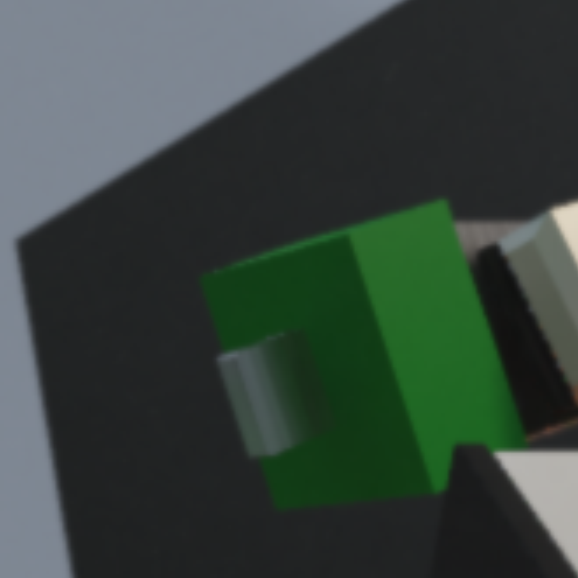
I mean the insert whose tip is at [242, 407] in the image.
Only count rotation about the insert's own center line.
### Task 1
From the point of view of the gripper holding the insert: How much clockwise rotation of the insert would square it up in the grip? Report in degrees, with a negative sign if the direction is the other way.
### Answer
+13.0
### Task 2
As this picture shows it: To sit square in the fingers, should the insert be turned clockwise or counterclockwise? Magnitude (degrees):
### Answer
Counterclockwise, 13.0°
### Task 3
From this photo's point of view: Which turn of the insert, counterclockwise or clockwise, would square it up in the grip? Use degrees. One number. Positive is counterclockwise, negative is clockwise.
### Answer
+13.0
